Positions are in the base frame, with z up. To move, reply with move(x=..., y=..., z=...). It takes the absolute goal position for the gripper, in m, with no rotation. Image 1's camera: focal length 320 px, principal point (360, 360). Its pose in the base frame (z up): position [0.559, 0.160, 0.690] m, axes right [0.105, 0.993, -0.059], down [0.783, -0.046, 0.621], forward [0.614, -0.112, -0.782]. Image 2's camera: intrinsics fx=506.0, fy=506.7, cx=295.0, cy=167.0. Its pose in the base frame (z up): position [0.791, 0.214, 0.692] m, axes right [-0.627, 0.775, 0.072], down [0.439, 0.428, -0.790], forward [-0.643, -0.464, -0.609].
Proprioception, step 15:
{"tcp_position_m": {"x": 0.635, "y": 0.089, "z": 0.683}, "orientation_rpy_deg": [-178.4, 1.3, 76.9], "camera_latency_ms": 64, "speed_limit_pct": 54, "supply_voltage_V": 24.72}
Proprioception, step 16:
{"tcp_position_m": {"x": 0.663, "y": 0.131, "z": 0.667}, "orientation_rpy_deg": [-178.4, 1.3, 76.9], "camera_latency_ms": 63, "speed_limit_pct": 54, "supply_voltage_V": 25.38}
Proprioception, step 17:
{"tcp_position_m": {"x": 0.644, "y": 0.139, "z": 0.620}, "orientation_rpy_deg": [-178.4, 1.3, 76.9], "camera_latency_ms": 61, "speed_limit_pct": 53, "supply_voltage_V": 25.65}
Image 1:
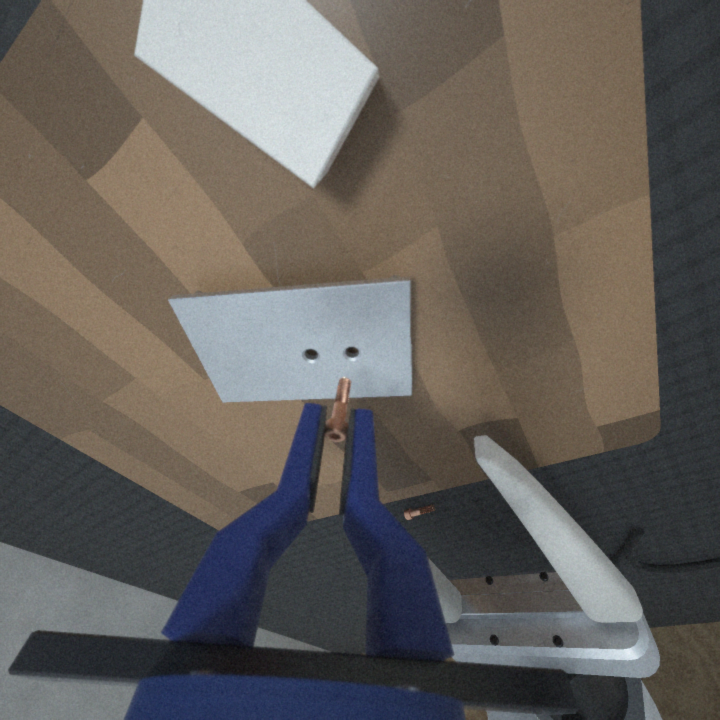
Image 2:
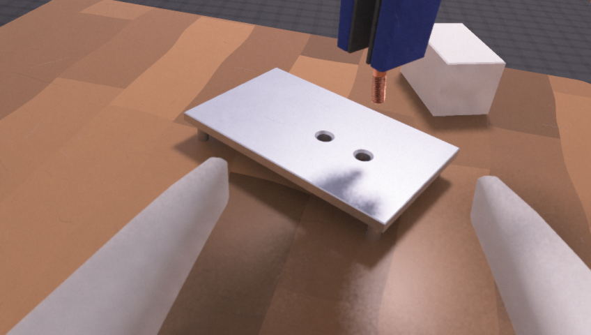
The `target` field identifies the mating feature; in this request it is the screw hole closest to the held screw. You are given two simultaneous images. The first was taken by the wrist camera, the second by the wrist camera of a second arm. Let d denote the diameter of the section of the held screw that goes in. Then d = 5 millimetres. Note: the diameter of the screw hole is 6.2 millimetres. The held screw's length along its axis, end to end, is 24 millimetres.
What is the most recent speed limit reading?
53%
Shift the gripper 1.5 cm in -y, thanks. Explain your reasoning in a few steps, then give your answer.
Now at {"x": 0.644, "y": 0.139, "z": 0.620}
Move by {"x": 0.000, "y": -0.015, "z": 0.000}
x: 0.644 + 0.000 = 0.644
y: 0.139 - 0.015 = 0.124
z: 0.620 + 0.000 = 0.620
So: move(x=0.644, y=0.124, z=0.620)
